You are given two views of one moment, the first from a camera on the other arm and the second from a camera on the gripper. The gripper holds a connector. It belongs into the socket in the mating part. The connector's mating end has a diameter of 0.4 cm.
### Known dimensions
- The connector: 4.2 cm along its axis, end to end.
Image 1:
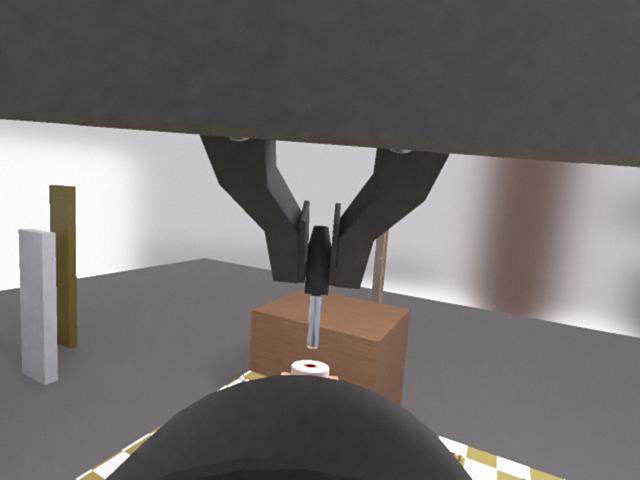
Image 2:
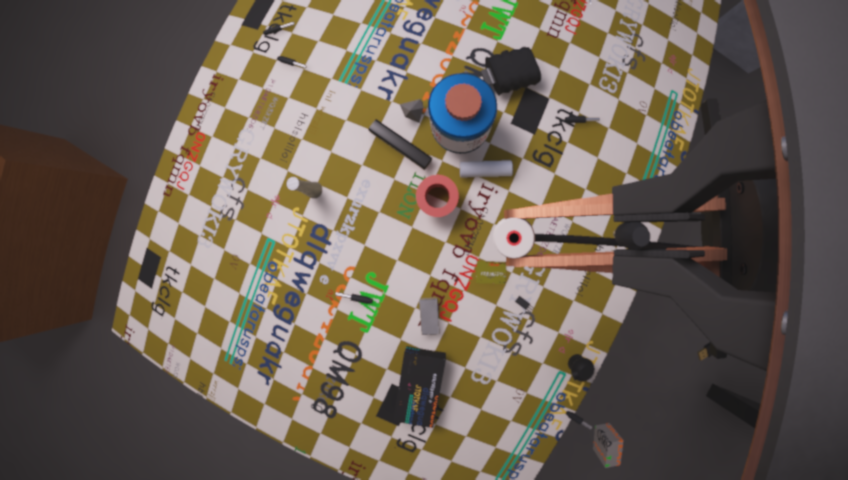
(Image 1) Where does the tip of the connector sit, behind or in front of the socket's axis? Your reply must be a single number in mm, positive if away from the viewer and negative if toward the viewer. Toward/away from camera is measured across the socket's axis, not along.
-40.0

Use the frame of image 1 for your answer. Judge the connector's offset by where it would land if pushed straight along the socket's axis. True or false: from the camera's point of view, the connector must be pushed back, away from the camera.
True

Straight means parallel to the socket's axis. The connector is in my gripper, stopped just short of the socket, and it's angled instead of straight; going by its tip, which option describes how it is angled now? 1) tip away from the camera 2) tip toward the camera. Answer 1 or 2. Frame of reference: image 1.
2

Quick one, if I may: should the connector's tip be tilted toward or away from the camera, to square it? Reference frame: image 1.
Away
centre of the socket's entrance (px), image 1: [310, 365]
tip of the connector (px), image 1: [312, 347]
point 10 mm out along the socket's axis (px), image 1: [312, 343]
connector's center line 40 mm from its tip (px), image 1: [320, 231]
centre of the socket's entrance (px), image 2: [514, 238]
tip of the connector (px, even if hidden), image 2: [618, 234]
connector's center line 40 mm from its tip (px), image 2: [640, 236]
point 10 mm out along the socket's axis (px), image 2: [514, 238]
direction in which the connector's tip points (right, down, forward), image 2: [0.31, -0.02, 0.95]
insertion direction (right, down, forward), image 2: [0.22, -0.01, 0.98]
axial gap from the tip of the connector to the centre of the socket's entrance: 18.0 mm
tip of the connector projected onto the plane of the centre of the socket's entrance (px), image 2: [607, 233]
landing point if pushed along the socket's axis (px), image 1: [308, 401]
